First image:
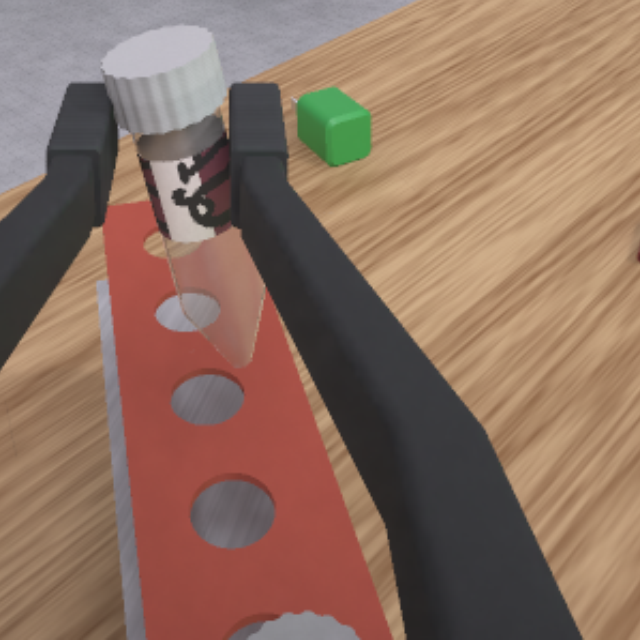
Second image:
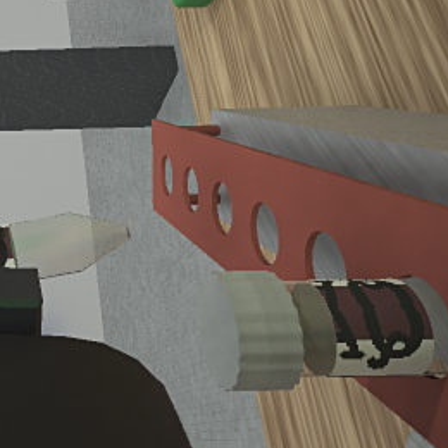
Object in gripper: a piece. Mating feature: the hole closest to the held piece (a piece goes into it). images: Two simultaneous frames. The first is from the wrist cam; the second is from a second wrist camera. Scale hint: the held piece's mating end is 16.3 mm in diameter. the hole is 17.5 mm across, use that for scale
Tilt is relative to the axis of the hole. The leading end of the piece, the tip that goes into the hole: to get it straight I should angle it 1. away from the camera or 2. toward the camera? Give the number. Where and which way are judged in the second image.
1
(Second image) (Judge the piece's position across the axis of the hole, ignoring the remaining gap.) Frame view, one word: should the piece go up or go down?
down
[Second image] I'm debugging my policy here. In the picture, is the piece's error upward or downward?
Upward
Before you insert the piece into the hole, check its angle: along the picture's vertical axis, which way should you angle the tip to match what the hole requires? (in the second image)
Down
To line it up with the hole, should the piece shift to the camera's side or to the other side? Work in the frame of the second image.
the other side
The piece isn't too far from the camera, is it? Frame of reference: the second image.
No, it isn't.
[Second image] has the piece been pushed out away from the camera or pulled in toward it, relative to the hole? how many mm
pulled in toward the camera, 5.4 mm
